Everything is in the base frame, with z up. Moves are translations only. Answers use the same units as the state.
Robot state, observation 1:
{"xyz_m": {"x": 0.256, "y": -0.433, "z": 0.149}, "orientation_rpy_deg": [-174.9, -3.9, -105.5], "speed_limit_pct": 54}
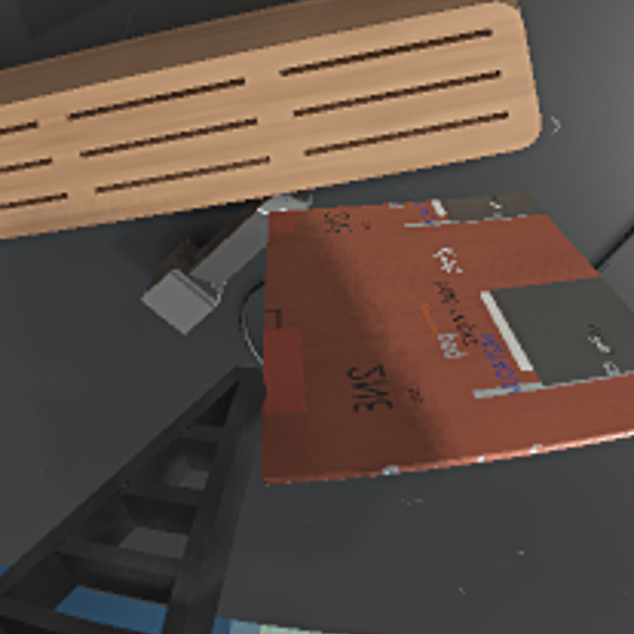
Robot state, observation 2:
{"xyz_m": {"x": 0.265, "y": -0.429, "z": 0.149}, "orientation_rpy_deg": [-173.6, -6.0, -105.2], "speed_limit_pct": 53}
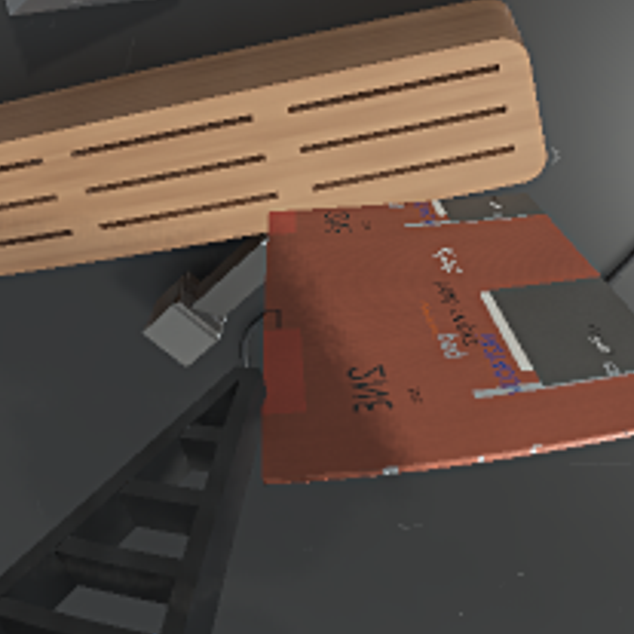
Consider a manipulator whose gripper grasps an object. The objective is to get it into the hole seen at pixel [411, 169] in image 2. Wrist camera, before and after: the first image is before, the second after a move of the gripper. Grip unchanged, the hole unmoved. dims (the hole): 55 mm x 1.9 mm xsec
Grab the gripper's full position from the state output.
{"x": 0.265, "y": -0.429, "z": 0.149}
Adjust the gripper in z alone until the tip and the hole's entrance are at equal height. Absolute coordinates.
{"x": 0.265, "y": -0.429, "z": 0.104}
